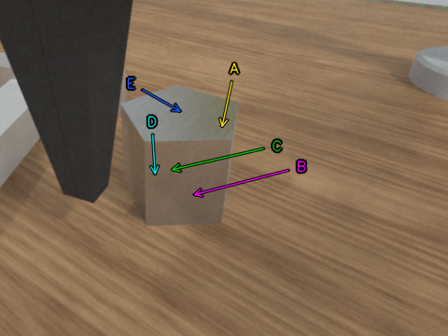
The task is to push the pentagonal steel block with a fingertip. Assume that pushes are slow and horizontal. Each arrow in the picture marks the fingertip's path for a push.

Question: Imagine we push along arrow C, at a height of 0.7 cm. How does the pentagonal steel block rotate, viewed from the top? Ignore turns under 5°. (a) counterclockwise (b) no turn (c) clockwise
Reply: a
